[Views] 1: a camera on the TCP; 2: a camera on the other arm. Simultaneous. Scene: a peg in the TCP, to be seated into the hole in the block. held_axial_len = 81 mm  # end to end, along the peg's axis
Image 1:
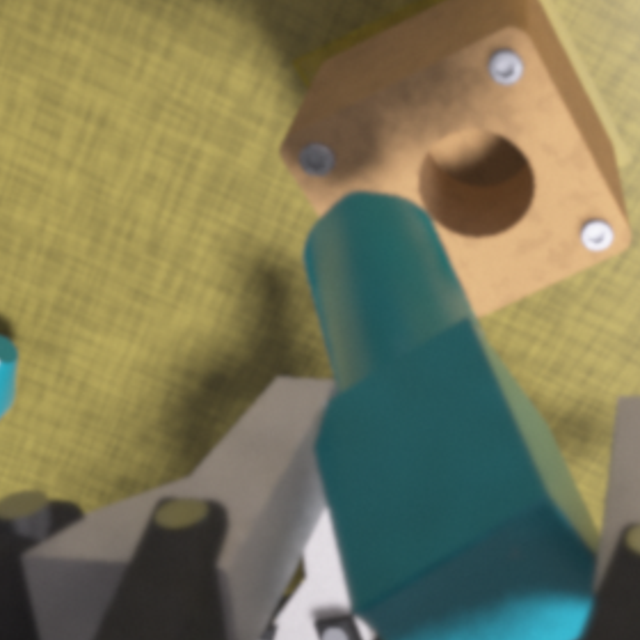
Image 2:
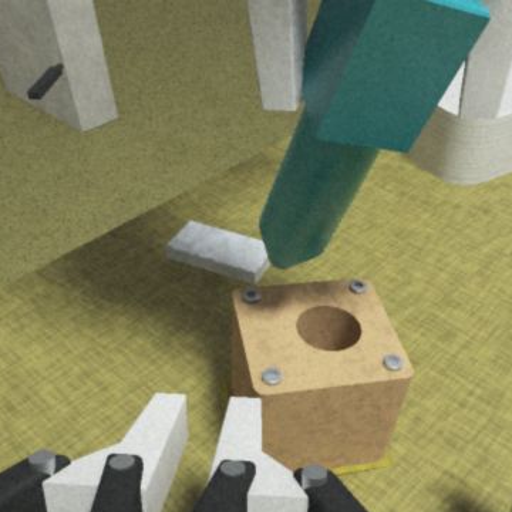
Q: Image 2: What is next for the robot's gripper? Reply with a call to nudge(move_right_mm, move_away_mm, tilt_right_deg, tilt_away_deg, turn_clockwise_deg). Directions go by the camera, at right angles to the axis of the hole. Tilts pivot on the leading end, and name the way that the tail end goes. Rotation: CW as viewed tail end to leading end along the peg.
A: nudge(16.9, -6.1, -15, 10, 0)
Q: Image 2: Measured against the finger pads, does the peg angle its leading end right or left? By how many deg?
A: 24.3 deg left
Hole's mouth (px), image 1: [477, 185]
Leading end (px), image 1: [357, 211]
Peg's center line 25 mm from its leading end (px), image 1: [390, 301]
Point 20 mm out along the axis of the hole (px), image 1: [472, 234]
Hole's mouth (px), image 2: [328, 327]
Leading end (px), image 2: [280, 259]
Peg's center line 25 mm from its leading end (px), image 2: [310, 196]
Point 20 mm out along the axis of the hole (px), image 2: [337, 276]
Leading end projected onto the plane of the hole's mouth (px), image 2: [276, 307]
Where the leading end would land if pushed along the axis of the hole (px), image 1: [371, 166]
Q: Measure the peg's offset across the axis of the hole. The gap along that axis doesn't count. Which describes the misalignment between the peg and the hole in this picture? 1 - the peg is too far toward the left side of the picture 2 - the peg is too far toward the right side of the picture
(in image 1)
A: 1
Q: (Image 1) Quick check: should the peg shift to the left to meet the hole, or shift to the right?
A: It should shift to the right.
